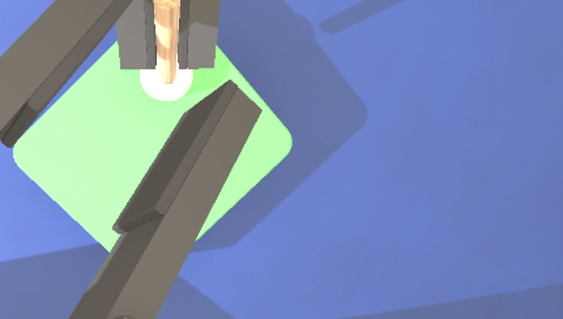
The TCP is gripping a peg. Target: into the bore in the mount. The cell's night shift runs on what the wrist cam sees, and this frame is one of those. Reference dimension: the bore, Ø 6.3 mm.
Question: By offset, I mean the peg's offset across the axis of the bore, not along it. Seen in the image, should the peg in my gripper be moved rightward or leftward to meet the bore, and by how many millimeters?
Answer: Rightward, 2 mm
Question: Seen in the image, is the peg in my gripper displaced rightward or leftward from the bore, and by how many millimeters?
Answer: Leftward, 2 mm
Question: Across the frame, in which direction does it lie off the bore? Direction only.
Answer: left
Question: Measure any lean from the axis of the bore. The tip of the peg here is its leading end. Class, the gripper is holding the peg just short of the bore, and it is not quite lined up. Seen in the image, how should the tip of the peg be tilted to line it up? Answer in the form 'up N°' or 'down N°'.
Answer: up 16°
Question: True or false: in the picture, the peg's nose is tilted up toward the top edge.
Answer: False
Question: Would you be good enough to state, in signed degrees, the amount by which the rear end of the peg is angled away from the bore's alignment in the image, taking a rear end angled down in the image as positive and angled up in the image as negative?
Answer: -16°
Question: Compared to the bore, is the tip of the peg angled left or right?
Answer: Right.
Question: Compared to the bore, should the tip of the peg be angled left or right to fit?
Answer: Left.
